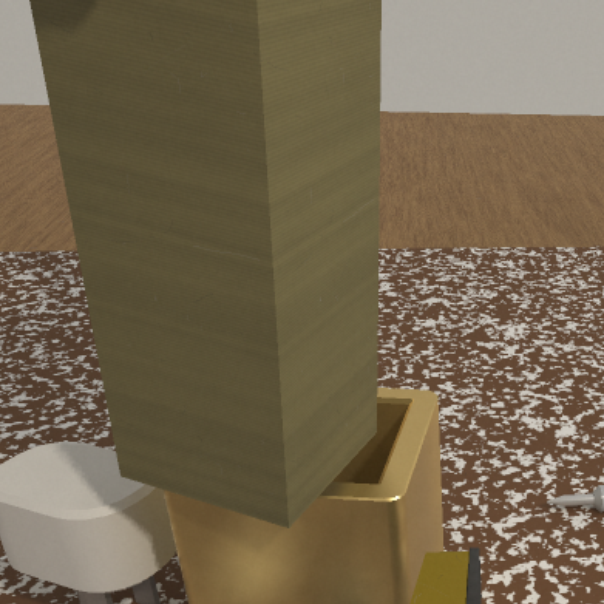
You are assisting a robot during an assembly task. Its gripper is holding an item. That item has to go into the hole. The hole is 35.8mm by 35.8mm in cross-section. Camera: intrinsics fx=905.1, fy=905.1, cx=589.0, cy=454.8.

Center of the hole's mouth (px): (312, 433)
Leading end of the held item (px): (256, 452)
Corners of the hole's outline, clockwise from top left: (257, 392), (409, 400), (376, 481), (200, 472)
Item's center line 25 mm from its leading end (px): (248, 344)
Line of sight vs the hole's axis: 61°
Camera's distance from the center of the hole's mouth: 20.8 cm
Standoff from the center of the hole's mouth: 3.8 mm
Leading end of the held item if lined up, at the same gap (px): (311, 418)
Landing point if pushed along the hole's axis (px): (259, 468)
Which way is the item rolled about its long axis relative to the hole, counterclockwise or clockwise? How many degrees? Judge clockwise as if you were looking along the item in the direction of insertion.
15° clockwise
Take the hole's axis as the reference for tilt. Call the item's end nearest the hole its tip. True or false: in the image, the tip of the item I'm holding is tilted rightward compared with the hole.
False
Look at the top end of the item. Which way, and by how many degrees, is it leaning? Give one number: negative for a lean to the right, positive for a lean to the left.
-3°
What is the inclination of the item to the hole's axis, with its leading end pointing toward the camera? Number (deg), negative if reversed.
-6
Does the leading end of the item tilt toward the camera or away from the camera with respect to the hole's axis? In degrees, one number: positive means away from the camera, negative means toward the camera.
6
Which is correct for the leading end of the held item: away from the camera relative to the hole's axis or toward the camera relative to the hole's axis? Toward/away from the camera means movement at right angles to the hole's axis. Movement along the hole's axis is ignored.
Toward
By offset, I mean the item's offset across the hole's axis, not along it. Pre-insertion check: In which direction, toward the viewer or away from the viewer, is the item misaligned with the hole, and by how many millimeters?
Toward the viewer, 12.0 mm
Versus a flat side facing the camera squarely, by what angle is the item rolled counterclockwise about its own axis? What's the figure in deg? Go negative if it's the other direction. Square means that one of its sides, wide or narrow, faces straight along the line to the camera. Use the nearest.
-35
